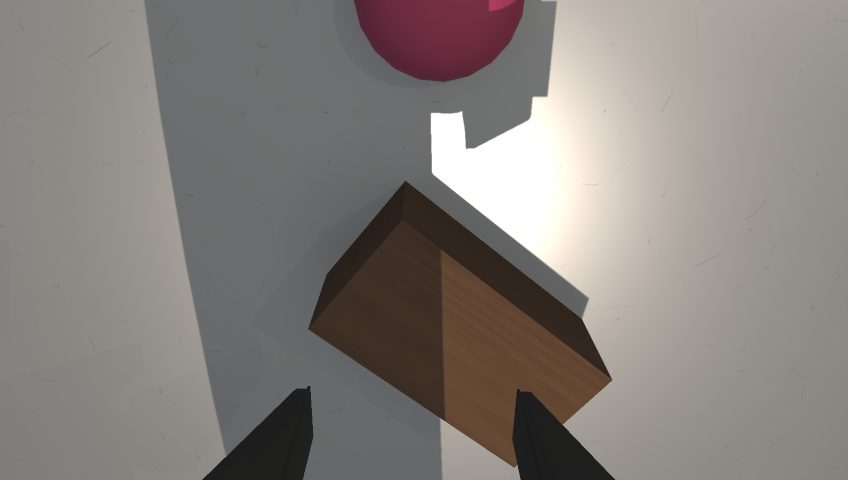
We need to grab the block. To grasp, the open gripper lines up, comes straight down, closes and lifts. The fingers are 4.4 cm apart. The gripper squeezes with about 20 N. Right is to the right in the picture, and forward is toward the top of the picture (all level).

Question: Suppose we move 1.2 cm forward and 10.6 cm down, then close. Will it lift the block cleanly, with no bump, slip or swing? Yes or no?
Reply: No

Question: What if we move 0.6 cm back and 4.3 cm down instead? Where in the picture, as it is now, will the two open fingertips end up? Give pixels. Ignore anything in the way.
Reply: (338, 333) and (491, 335)

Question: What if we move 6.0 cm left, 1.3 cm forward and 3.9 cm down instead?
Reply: (107, 278) and (272, 281)
